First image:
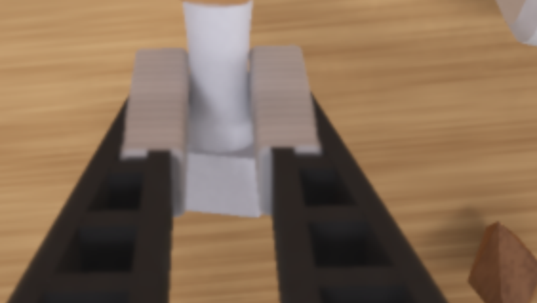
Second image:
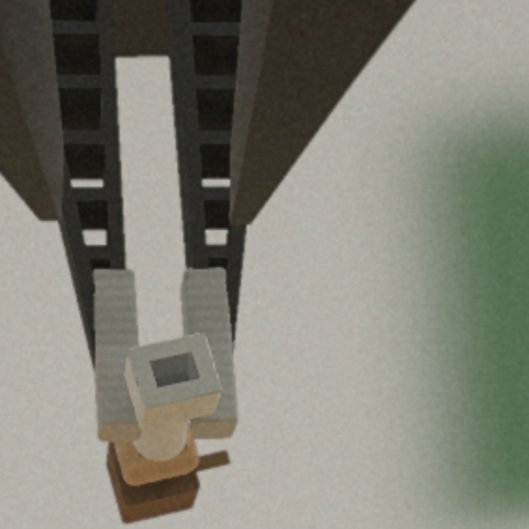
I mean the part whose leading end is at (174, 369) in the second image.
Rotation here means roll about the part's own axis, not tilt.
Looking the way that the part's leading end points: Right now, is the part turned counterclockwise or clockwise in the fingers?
Clockwise
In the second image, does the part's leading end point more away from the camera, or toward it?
Toward
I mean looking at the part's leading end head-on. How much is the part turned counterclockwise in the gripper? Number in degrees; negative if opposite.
12
